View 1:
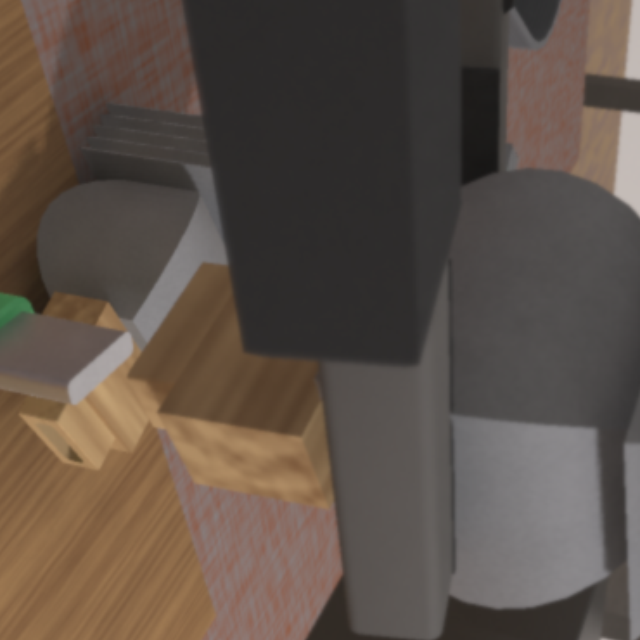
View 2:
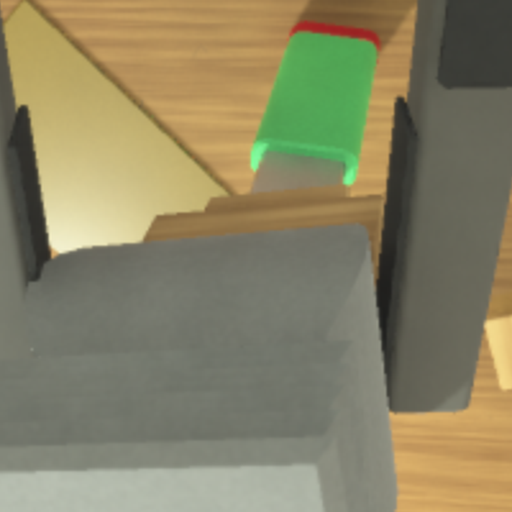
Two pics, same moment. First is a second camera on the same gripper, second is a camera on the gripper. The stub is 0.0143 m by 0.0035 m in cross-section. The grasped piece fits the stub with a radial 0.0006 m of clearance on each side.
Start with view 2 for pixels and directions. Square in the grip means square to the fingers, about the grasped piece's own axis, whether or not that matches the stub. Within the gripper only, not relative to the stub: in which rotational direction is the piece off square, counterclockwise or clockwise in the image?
Counterclockwise
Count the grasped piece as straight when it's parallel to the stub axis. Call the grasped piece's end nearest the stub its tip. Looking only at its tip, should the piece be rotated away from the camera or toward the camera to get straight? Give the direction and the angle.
Toward the camera, 3.6°
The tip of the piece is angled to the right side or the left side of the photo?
It is angled to the right side.
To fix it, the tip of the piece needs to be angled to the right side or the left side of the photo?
It needs to be angled to the left side.
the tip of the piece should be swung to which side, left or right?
left
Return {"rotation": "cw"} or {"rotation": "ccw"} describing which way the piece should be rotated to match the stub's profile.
{"rotation": "cw"}
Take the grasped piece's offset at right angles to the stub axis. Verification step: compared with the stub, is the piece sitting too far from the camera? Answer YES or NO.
NO
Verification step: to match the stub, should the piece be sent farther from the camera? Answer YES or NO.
YES
